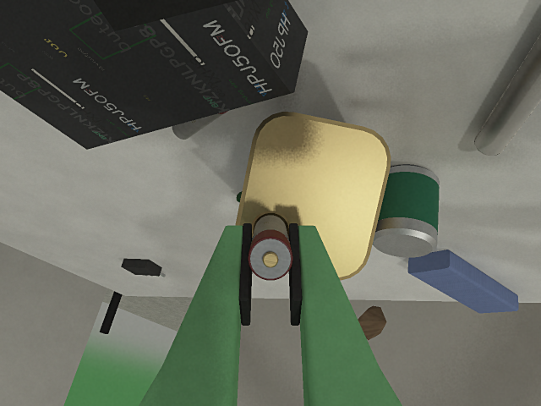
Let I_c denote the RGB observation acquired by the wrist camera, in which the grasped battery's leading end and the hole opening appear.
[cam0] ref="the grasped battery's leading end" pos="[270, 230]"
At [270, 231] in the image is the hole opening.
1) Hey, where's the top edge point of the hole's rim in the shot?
[270, 213]
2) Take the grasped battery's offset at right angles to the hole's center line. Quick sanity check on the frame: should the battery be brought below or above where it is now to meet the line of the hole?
Below
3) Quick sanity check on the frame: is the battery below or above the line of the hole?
Above
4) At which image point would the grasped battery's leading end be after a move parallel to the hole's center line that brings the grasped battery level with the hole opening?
[270, 229]
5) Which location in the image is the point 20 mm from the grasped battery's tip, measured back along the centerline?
[270, 241]
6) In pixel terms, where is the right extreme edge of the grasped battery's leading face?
[285, 230]
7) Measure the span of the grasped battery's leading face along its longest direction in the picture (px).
30
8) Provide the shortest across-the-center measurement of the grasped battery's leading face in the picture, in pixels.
30
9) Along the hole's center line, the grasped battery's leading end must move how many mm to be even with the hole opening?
Unclear from nearly end-on: roughly 0 to 8 mm. A side view would help.
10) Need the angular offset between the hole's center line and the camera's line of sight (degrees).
9
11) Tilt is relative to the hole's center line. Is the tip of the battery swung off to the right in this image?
No.
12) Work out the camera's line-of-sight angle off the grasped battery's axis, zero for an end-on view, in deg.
9
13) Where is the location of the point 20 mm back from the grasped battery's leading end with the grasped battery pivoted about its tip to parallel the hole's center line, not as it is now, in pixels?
[267, 241]
